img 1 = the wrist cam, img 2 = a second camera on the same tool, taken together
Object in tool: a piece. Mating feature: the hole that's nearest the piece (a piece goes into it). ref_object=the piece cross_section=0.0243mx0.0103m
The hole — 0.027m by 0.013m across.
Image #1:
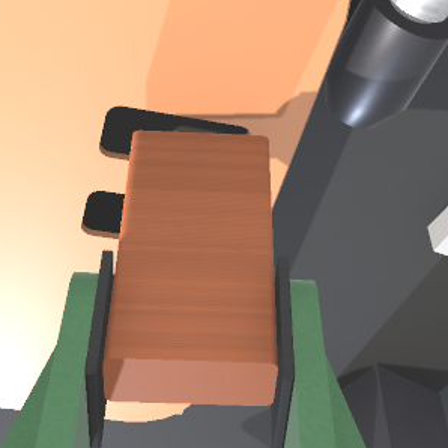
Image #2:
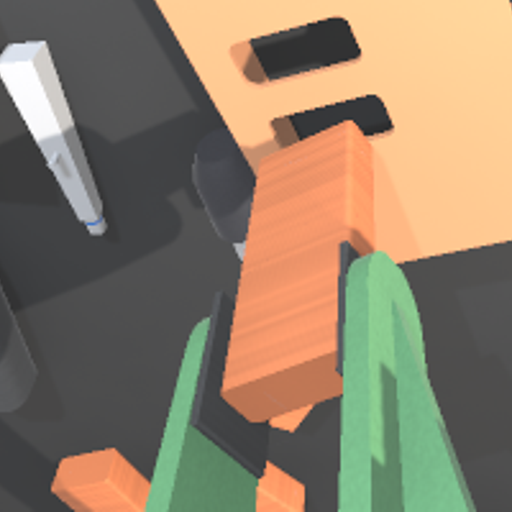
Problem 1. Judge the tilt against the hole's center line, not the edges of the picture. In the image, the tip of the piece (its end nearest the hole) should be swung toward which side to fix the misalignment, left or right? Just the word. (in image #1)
left

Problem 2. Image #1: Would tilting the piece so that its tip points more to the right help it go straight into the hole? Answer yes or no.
no

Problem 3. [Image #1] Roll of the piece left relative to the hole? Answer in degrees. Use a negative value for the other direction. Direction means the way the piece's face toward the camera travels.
+11

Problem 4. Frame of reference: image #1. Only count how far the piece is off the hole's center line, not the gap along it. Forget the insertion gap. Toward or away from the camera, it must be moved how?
Away from the camera

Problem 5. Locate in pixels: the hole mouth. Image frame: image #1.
(175, 142)

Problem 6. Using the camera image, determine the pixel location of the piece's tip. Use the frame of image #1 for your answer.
(200, 154)

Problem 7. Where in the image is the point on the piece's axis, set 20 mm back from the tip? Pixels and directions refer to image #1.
(196, 237)

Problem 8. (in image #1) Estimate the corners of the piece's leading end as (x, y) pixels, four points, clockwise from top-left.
(132, 129), (269, 135), (265, 177), (132, 172)

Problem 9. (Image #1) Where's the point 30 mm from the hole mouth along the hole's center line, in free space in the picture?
(171, 268)

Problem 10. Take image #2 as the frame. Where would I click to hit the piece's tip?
(315, 155)

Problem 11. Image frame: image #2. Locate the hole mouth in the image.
(331, 127)

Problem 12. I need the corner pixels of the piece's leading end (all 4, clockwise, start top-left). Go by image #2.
(256, 160), (351, 118), (374, 149), (282, 189)

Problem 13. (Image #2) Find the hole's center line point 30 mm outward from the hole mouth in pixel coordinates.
(320, 247)

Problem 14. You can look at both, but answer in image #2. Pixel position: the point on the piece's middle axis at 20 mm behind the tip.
(309, 234)

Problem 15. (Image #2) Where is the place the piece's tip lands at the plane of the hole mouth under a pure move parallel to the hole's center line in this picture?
(317, 138)

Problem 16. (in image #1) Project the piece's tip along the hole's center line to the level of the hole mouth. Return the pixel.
(200, 136)
